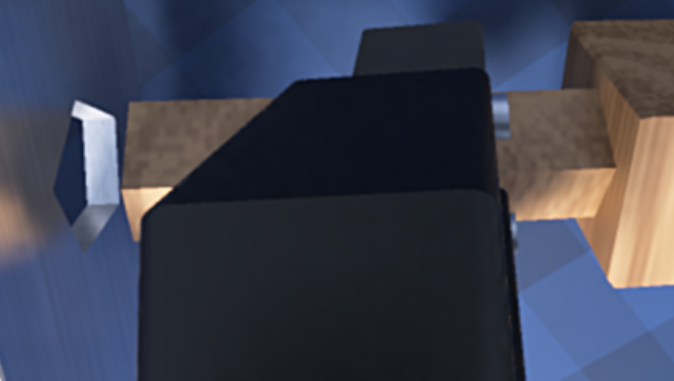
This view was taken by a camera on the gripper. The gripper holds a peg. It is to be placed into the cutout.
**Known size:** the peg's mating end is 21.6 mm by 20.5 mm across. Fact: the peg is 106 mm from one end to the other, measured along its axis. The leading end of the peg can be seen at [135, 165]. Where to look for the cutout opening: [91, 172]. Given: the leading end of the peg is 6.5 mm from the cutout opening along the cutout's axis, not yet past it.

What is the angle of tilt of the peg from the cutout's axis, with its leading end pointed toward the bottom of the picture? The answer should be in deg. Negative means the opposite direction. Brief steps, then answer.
Leading end at [135, 165]
50 mm back along its center line: [450, 152]
If it were straight, that would be at [458, 147]
The difference has a component of 4.3 px toward the bottom of the picture
At about 6.45 px/mm, that's 4.3 / 6.45 = 0.7 mm
Its tail end leans asin(0.7 / 50) = 1° that way, so its leading end points toward the top of the picture
Answer: -1

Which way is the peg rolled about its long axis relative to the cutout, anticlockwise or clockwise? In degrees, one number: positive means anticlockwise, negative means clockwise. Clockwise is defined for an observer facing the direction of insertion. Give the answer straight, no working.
7

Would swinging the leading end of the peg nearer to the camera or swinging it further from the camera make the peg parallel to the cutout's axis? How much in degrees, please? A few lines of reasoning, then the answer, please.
If it were straight, the peg would be seen about 68° from end-on
It's seen about 80° from end-on
Its tail end leans 80 - 68 = 12° further from the camera, so its leading end points nearer to the camera
Answer: 12° further

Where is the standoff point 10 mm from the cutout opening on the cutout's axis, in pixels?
[154, 169]

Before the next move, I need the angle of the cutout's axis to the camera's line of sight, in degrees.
66

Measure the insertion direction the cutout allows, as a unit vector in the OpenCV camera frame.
[-1.00, 0.06, 0.06]

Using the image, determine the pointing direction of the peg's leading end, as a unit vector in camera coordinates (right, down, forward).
[-0.99, 0.01, -0.14]

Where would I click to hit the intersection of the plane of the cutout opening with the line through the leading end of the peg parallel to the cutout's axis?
[94, 167]
